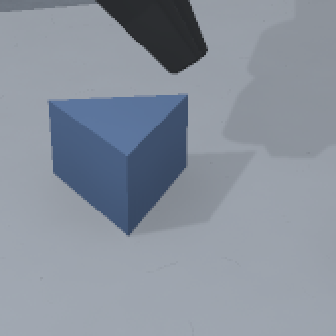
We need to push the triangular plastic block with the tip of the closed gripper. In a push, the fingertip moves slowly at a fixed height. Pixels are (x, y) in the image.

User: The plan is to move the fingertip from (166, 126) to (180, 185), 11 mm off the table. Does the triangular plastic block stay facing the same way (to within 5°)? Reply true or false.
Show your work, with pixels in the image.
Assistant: In the image, it goes mostly down.
The center of mass is at (122, 153). Projected to the push's height, it's at (122, 171).
The push's line passes right of the center of mass.
Pushing down, right of the center of mass, turns it clockwise.
Answer: false
